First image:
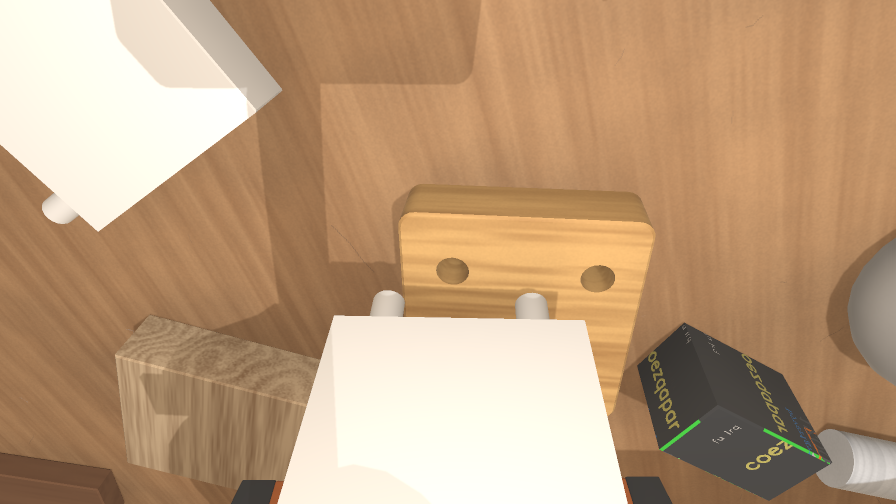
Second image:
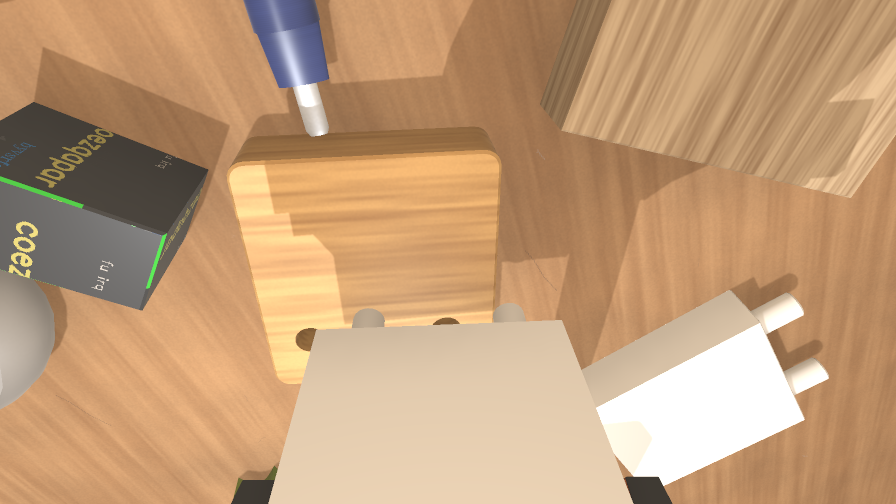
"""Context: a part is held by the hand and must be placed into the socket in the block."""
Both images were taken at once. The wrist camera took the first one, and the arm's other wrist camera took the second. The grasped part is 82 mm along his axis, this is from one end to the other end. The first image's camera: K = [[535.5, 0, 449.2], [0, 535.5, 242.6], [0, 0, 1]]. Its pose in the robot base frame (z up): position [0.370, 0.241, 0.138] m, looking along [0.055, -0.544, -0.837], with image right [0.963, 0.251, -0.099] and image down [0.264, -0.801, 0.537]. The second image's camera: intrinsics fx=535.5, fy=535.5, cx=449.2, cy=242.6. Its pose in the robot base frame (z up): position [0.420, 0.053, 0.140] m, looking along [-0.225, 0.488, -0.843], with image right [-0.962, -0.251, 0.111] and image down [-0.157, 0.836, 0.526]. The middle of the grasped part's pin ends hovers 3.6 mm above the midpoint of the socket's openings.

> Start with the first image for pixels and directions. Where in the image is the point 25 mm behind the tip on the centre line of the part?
(457, 372)
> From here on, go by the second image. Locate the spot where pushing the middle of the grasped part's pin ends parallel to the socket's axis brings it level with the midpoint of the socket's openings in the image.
(437, 309)
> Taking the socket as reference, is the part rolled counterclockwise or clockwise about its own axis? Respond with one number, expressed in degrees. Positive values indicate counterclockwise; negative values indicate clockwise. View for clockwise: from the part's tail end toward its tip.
0
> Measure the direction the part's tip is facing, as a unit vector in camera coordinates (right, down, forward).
[-0.05, -0.47, 0.88]
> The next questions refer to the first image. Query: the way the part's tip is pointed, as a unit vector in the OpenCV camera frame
[0.04, -0.59, 0.80]
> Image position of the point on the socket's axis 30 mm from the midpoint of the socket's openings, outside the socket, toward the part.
(526, 352)
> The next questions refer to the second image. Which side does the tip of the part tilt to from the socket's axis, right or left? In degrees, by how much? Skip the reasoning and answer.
3° right
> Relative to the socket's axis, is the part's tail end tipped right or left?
Left
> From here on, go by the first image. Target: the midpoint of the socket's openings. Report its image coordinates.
(524, 275)
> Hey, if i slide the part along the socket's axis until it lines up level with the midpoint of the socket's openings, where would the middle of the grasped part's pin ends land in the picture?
(460, 294)
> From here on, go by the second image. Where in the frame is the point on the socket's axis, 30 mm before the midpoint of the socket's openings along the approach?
(379, 415)
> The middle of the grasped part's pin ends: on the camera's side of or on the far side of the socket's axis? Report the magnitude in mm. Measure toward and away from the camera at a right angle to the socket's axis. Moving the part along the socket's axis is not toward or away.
7.8 mm to the camera's side
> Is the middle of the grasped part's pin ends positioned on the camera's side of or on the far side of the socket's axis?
Camera's side
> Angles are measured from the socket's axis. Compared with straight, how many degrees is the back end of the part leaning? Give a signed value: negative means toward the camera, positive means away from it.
-4°
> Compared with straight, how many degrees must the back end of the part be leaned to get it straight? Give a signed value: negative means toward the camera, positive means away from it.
+4°
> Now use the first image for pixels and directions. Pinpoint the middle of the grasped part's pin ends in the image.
(459, 302)
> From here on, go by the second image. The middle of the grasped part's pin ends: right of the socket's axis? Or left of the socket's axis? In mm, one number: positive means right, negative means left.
+17.6
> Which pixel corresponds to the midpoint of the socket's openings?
(379, 334)
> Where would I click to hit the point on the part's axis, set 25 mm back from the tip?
(442, 377)
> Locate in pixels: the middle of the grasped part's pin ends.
(438, 317)
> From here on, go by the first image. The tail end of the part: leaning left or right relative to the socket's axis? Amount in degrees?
4° right
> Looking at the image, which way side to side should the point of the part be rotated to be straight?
Right
